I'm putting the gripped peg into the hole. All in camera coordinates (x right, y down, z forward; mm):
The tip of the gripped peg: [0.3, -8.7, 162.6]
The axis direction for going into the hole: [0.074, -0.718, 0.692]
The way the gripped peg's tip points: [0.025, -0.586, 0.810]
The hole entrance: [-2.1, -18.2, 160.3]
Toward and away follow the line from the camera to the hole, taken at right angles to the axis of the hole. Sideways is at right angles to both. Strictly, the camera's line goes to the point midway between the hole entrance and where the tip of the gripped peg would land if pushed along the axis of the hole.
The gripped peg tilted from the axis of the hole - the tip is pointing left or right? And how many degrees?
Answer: left, 2 degrees

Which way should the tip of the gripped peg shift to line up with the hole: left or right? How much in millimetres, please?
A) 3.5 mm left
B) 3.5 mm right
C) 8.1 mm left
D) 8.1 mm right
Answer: A

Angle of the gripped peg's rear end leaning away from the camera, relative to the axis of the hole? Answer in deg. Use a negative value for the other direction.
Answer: -10

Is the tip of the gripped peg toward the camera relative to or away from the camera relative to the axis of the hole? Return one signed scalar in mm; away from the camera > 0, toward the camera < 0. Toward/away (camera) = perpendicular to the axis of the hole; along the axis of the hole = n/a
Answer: 7.9
